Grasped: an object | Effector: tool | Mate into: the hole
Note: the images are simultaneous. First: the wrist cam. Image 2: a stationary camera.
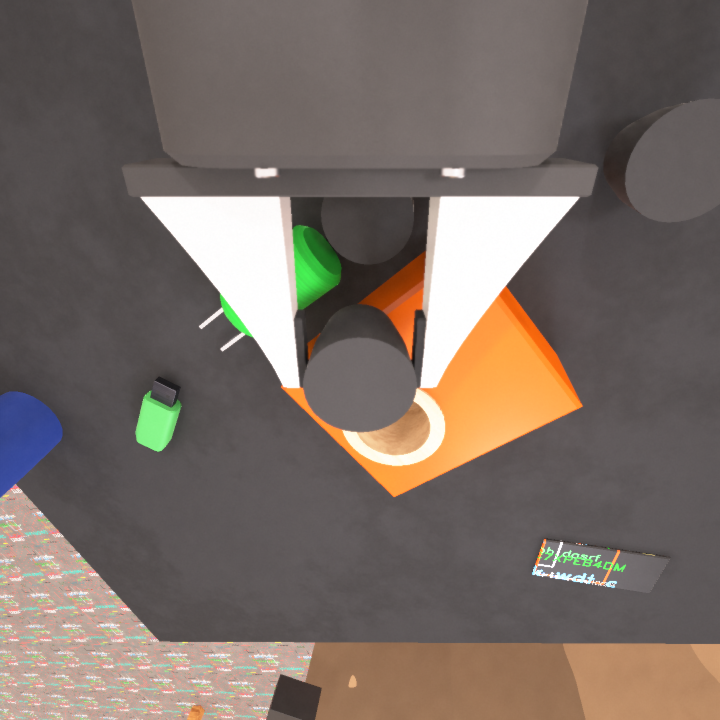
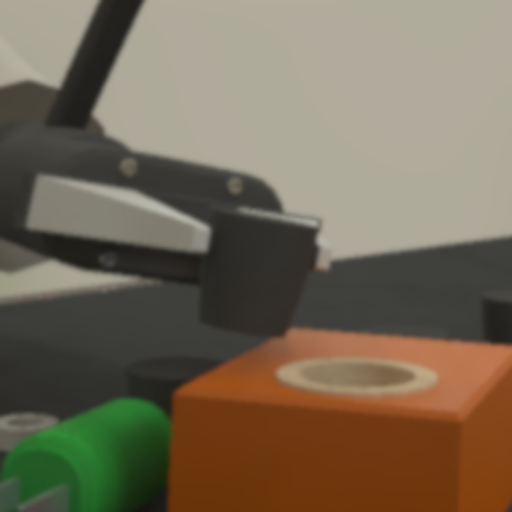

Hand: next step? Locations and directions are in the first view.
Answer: Swing the object's back end 9.7° left, pivoting on its leading end. Shift the object 17.8 mm right and 35.4 mm farther from the camera. Then push it straight in.
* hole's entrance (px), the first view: (391, 426)
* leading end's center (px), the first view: (360, 337)
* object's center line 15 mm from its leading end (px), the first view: (360, 361)
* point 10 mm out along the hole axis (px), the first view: (388, 443)
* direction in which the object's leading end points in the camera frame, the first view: [0.00, -0.50, 0.86]
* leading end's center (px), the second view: (242, 328)
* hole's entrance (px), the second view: (357, 374)
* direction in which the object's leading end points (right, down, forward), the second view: [-0.18, 0.98, -0.12]
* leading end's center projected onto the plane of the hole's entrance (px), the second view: (241, 349)
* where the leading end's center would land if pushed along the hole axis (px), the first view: (362, 330)
